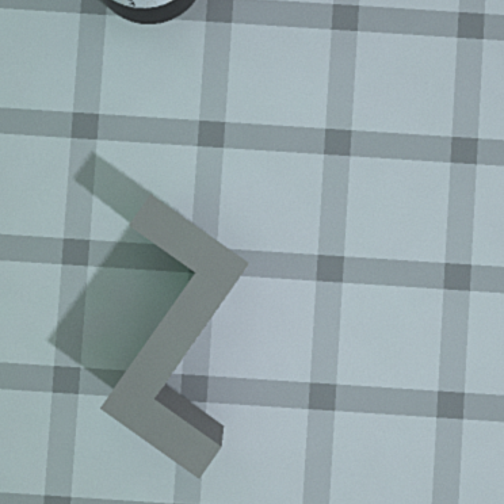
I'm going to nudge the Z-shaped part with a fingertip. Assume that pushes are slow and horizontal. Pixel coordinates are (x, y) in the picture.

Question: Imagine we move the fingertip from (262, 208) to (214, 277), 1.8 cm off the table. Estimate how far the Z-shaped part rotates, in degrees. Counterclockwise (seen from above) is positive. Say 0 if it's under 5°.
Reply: 0

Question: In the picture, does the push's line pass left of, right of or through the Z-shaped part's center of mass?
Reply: Through it

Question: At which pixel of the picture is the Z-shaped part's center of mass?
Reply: (179, 332)

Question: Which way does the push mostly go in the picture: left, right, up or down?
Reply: down
